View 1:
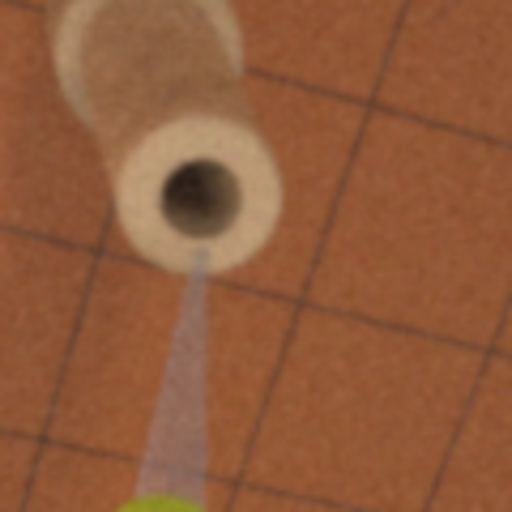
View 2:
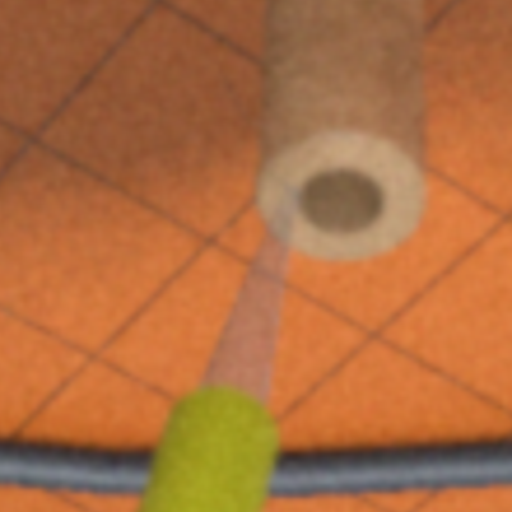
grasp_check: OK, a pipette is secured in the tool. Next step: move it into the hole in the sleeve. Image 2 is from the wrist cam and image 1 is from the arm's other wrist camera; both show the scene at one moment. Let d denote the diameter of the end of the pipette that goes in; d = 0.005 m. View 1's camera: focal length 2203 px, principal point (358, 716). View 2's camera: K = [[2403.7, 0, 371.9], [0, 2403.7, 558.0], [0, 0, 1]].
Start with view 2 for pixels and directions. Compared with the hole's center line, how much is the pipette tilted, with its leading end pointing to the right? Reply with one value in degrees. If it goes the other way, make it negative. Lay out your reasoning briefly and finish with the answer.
Leading end at (290, 189)
30 mm back along its center line: (233, 394)
If it were straight, that would be at (281, 485)
The difference has a component of 48.5 px to the left
At about 14.97 px/mm, that's 48.5 / 14.97 = 3.2 mm
Its back end leans asin(3.2 / 30) = 6° that way, so its leading end points to the right
Final answer: 6
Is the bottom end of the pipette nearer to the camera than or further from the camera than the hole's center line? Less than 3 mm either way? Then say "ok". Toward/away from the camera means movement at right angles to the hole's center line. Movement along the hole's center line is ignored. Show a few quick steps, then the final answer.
View 2: leading end at (290, 189), hole at (341, 201)
View 1: leading end at (202, 250), hole at (201, 199)
Let g be the gap along the axis, d the offset away from view 2's camera, and s the offset to the right in view 2
s ≈ -3.9 mm
In view 2 it looks -0.9 mm out along the axis: 0.67 g + 0.74 d + 0.01 s = -0.9
In view 1 it looks -1.3 mm across the axis (right is positive): 1.0 d - 0.01 s = -1.3
Solving: g = 0.2 mm, d = -1.3 mm
Final answer: ok
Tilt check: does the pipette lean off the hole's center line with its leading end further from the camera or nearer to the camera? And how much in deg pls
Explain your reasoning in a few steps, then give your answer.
Leading end at (290, 189)
30 mm back along its center line: (233, 394)
If it were straight, that would be at (281, 485)
The difference has a component of 77.2 px nearer to the camera
At about 10.11 px/mm, that's 77.2 / 10.11 = 7.6 mm
Its back end leans asin(7.6 / 30) = 15° that way, so its leading end points further from the camera
Final answer: 15° further
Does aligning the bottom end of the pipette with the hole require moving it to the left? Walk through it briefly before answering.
Leading end at (290, 189), hole at (341, 201)
Gap along the axis ≈ 0.3 mm
Pushed straight in, it lands at (291, 186)
Its miss has a component of 50.6 px to the left
Scale that way ≈ 13.12 px/mm
Offset = 50.6 / 13.12 = 3.9 mm
Final answer: No
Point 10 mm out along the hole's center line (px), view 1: (219, 249)
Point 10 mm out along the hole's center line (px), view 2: (340, 293)
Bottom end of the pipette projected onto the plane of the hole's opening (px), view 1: (201, 248)
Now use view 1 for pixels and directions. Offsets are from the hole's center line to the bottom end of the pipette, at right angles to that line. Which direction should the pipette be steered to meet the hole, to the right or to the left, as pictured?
It should be steered to the right.
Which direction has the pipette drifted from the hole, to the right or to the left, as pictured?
It has drifted to the left.
